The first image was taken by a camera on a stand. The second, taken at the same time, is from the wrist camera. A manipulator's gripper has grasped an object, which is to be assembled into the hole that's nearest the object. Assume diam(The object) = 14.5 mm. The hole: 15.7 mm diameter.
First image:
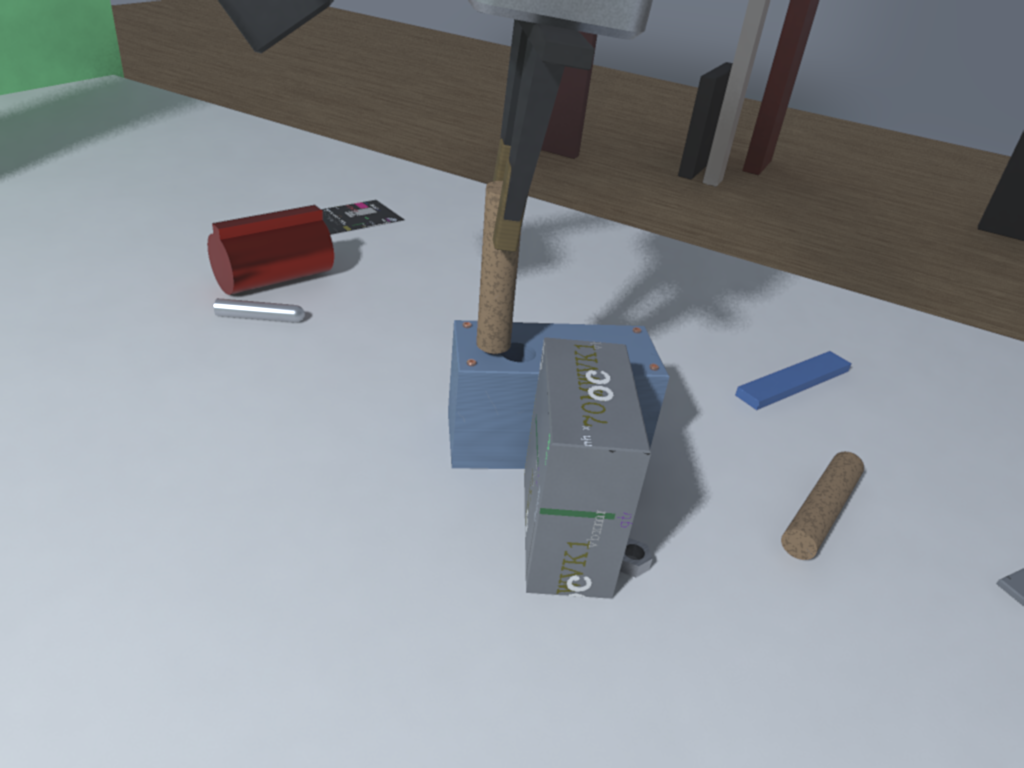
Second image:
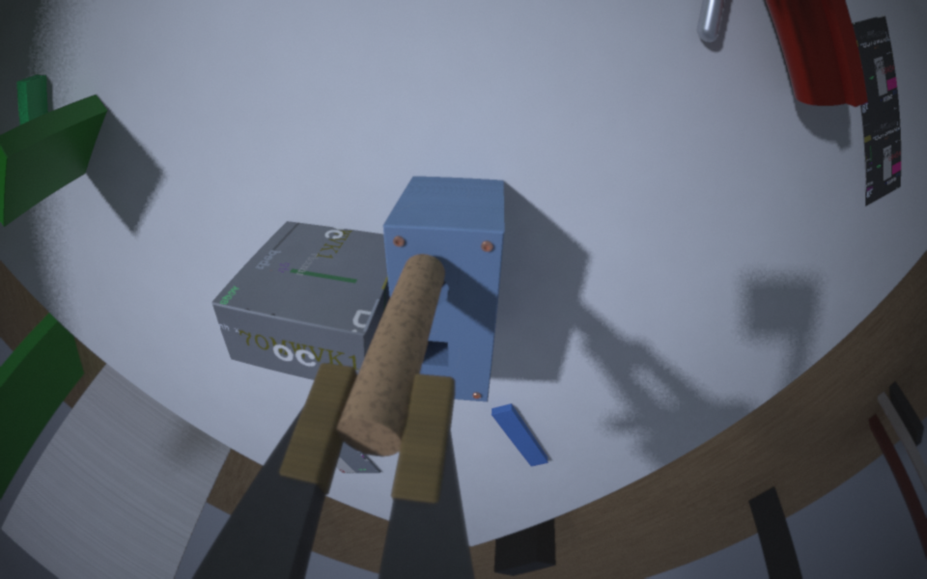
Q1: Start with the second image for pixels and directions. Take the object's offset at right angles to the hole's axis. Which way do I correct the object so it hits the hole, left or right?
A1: right
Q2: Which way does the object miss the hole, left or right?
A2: left
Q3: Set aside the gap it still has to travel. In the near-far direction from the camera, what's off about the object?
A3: It's too near the camera.
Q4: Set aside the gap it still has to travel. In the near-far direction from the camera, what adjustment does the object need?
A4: Move it farther from the camera.
